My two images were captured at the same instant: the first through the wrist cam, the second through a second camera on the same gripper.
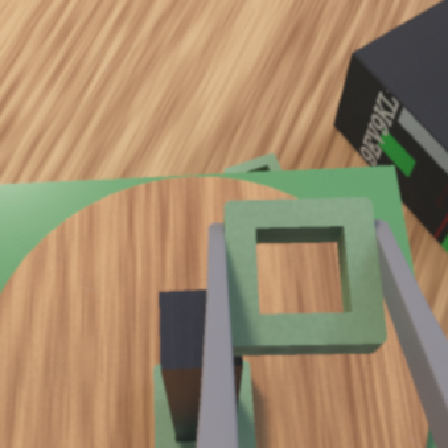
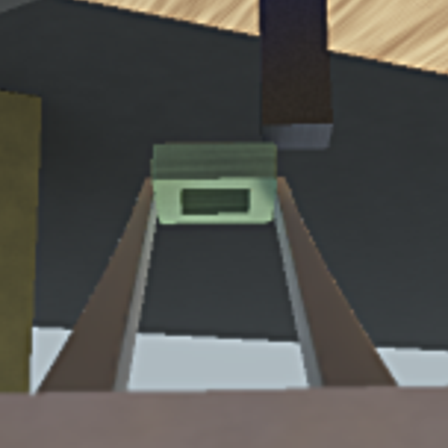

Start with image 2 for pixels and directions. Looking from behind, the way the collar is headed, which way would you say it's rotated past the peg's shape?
Clockwise.
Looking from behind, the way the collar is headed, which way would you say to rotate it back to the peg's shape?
Counterclockwise.
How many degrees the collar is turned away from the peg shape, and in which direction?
2° clockwise
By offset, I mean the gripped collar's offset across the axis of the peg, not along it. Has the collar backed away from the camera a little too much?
Yes
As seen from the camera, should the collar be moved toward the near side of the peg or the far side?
near
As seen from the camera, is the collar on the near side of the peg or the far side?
far
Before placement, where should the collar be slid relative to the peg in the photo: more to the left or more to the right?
It should be slid more to the right.
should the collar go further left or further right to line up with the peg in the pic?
further right
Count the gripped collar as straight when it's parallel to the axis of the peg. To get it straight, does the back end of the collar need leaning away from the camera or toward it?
Away from the camera
